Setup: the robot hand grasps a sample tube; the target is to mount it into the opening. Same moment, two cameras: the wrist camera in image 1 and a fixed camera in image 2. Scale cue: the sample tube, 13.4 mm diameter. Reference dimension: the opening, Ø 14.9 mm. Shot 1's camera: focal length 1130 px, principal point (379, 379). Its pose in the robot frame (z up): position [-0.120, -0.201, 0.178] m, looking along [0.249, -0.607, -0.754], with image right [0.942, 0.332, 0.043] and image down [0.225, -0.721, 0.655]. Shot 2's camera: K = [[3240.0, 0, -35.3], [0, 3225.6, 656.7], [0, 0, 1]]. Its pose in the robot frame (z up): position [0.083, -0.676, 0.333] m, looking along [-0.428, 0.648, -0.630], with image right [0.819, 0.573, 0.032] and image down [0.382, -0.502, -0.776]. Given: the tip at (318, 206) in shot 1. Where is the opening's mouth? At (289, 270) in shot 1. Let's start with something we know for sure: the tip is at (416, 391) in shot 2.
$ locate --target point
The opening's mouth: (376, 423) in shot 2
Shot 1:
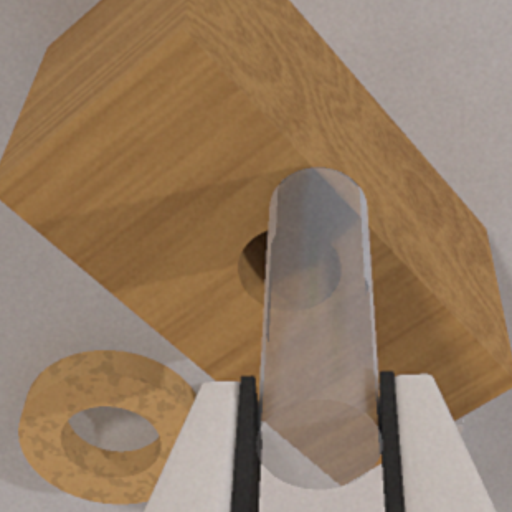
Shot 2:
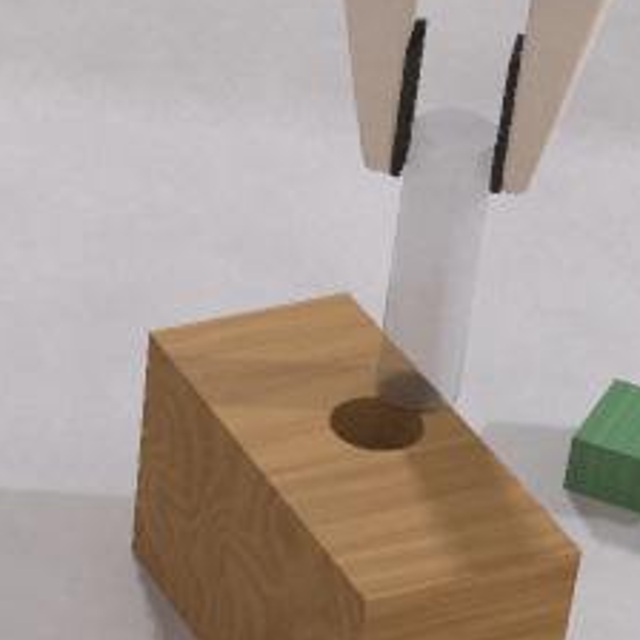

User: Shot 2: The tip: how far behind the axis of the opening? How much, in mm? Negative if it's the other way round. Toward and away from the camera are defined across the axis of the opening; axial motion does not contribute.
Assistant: 10.3
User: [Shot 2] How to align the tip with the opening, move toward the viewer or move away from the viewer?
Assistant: toward
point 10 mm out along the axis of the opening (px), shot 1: (288, 312)
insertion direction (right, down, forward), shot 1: [-0.04, -0.65, 0.75]
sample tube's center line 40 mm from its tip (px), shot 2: (448, 172)
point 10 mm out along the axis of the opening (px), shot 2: (383, 370)
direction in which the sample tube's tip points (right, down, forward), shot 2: [-0.03, 0.78, 0.63]
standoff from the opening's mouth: 0.1 mm
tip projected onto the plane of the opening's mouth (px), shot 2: (416, 392)
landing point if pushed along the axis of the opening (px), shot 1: (318, 205)
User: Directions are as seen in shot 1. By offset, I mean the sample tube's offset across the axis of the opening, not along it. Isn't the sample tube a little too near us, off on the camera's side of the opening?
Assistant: Yes
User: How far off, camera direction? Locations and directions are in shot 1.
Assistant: 11.0 mm too close to the camera.
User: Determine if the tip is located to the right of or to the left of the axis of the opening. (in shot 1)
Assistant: right
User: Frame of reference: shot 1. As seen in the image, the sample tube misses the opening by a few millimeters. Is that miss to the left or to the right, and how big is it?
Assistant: To the right, 3.9 mm
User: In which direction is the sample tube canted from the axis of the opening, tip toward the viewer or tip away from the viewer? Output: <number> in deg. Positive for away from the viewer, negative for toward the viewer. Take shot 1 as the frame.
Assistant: 0
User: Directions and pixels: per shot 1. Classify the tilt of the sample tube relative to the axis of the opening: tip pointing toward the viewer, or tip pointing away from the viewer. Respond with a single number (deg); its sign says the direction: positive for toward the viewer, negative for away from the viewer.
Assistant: 0
